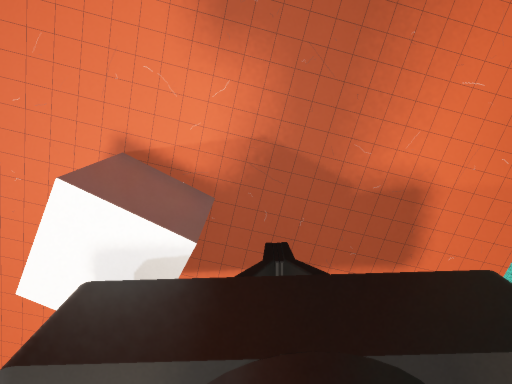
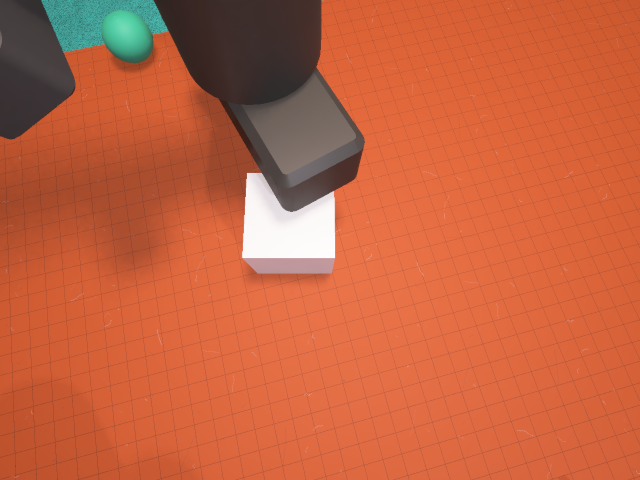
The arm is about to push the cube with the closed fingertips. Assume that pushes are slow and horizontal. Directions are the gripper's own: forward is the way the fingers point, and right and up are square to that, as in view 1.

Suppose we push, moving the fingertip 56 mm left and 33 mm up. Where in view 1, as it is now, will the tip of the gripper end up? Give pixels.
(168, 200)

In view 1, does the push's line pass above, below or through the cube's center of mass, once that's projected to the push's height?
Above it

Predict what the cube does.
It slides, and turns counterclockwise by about 40° (seen from above).
